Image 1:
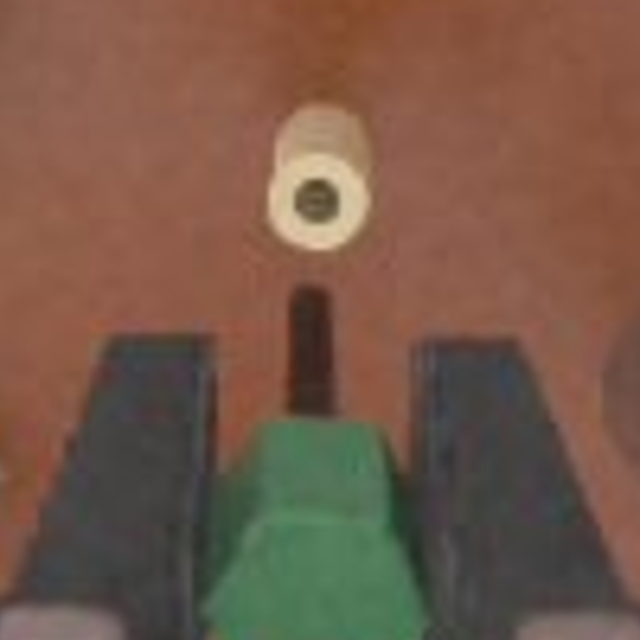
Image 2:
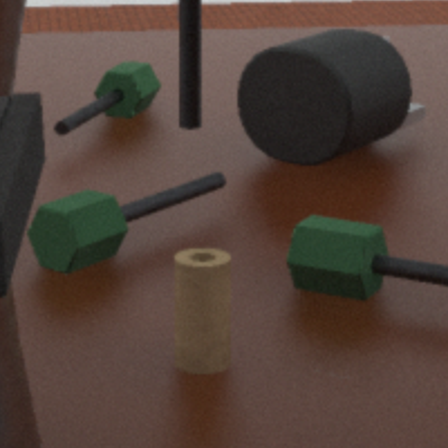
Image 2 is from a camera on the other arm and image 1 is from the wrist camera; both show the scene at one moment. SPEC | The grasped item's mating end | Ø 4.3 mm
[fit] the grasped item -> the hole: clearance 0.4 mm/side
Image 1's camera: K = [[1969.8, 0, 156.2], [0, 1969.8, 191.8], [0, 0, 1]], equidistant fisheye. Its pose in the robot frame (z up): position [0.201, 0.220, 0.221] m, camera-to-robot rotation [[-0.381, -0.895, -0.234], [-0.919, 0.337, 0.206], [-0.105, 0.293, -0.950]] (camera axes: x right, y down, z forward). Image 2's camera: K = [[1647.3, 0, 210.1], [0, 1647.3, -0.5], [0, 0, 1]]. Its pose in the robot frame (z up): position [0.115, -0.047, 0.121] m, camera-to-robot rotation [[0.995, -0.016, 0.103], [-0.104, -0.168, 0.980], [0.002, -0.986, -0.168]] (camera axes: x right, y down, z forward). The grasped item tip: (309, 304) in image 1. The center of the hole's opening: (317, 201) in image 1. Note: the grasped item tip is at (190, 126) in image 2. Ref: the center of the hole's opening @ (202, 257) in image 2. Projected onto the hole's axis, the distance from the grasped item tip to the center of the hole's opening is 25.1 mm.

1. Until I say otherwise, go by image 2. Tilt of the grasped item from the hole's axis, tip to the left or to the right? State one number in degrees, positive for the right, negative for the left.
0.0
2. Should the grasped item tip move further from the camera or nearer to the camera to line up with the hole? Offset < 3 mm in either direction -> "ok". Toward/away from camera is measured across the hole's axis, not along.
ok
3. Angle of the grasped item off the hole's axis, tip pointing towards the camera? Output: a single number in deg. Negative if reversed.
-2.3
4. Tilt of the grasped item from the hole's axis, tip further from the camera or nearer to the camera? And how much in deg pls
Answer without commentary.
2.3 deg further
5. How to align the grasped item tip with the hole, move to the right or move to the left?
right
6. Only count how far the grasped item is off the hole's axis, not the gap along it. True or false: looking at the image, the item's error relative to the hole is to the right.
False
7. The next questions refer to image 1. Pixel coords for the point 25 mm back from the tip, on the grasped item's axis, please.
(311, 406)
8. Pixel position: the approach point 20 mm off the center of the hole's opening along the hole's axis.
(311, 263)
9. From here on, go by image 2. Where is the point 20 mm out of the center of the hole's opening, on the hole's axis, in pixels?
(202, 153)
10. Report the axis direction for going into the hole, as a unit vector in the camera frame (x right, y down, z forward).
[0.00, 0.99, 0.17]
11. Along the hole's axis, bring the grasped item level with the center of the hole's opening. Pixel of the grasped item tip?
(190, 256)
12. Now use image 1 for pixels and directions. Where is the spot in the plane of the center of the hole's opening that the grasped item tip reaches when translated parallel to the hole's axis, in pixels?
(317, 223)
